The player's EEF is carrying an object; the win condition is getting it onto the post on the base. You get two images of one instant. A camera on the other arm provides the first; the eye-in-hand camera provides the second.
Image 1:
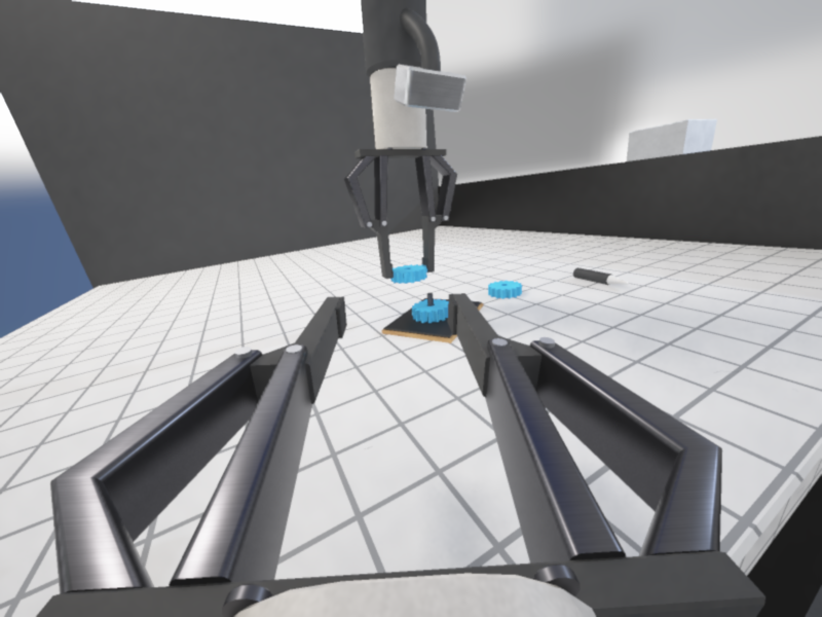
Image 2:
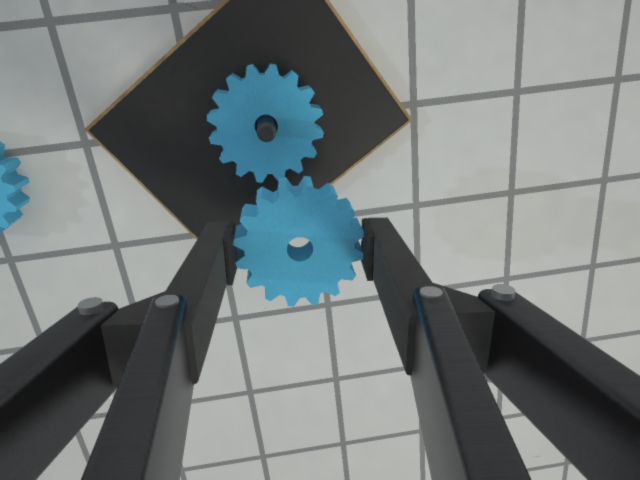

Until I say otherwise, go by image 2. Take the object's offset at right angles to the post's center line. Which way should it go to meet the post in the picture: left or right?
Left
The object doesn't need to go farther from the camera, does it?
No, it doesn't.
